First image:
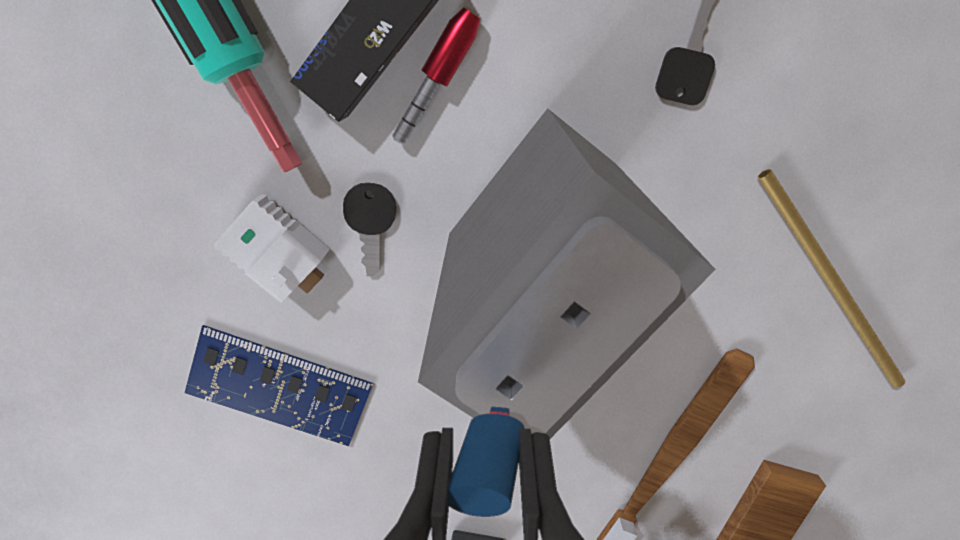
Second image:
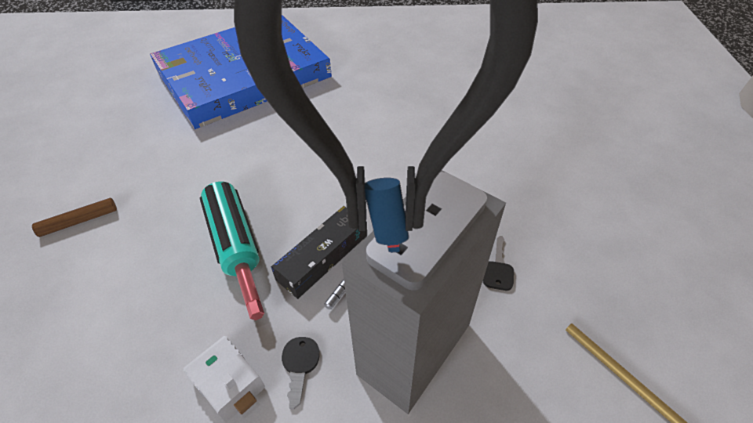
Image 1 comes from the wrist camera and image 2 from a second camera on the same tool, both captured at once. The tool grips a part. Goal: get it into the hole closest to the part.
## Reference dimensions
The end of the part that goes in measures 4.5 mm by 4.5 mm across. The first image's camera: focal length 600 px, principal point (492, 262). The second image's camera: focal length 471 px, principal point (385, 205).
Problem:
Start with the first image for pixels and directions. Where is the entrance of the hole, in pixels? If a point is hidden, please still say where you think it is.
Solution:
(509, 387)

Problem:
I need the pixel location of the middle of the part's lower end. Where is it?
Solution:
(500, 412)

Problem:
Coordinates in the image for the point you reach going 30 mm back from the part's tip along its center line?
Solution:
(481, 486)

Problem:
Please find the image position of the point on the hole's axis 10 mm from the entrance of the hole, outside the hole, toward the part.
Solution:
(510, 411)

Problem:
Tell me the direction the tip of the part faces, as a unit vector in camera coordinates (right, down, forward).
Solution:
[0.14, -0.25, 0.96]

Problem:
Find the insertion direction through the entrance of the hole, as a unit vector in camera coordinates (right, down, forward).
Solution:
[0.00, -0.36, 0.93]

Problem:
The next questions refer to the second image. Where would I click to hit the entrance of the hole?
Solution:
(399, 248)

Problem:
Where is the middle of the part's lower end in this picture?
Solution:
(394, 249)

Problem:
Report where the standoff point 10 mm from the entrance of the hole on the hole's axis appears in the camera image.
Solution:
(400, 233)

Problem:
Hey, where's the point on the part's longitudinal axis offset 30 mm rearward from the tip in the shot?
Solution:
(383, 193)

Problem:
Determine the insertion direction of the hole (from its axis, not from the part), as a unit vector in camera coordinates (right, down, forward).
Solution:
[0.00, 0.64, 0.76]

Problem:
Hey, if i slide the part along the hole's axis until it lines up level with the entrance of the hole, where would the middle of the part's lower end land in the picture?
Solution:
(394, 256)

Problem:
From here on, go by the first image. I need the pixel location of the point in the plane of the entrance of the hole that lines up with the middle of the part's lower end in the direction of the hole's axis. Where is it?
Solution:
(500, 401)

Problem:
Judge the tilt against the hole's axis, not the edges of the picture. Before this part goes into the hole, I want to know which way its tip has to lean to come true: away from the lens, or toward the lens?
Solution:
Toward the lens

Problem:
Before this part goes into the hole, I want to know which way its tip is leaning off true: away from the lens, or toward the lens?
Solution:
Away from the lens

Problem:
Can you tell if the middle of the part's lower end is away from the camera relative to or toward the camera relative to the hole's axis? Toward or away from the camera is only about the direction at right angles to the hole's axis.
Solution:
Away

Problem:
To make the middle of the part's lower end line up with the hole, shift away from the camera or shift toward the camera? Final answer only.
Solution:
Toward

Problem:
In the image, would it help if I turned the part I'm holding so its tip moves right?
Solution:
No

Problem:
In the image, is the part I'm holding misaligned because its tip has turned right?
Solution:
Yes

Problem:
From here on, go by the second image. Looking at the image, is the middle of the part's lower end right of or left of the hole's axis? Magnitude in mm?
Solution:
Left, 2.0 mm
